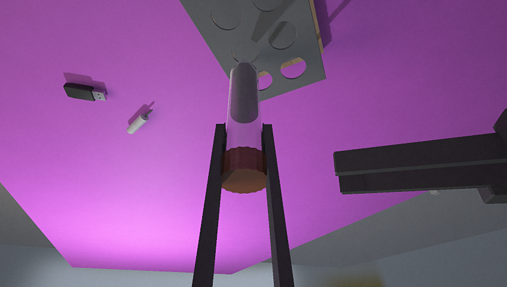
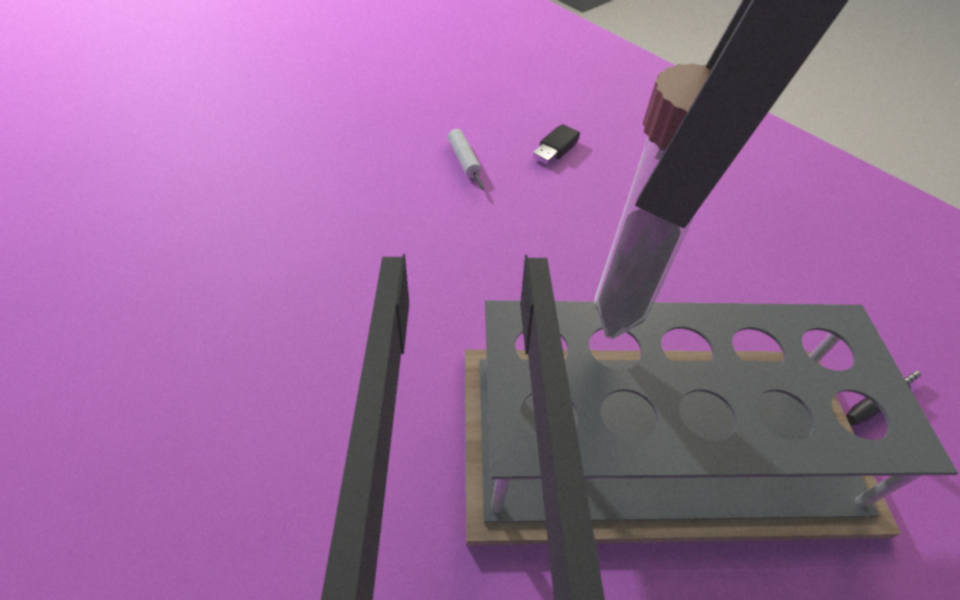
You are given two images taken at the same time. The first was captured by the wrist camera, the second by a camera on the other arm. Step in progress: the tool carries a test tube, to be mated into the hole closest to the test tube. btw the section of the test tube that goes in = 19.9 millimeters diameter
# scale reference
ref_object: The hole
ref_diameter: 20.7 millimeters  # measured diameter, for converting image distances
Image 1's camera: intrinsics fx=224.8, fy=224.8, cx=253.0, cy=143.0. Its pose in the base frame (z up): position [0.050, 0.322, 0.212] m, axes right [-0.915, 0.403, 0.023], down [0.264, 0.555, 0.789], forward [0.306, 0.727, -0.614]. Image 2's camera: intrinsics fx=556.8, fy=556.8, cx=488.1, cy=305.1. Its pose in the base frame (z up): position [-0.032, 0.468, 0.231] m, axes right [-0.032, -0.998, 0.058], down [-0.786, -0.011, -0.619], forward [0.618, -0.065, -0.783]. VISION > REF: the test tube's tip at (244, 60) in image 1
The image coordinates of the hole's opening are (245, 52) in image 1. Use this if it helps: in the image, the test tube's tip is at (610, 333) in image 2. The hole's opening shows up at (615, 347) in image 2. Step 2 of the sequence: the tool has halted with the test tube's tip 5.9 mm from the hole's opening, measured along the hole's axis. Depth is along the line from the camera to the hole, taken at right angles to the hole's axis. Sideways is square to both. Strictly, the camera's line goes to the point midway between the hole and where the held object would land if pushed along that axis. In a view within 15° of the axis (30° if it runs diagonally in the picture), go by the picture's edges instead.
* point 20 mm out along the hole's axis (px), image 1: (245, 67)
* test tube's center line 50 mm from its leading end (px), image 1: (244, 106)
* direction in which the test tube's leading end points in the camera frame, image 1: [-0.02, -0.79, 0.61]
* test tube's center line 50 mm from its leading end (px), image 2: (646, 241)
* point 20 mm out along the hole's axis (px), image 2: (628, 316)
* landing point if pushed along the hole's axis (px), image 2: (607, 342)
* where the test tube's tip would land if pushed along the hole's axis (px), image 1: (244, 56)
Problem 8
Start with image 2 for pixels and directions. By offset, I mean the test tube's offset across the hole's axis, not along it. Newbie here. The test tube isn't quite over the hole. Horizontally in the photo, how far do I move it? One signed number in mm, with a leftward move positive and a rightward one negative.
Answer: -3.6 mm
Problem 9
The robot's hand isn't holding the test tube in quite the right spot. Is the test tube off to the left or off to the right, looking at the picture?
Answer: It's off to the left.
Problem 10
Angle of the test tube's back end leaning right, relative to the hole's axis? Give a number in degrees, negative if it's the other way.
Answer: 0
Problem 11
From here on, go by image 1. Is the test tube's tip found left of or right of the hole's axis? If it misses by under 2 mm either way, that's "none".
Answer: none
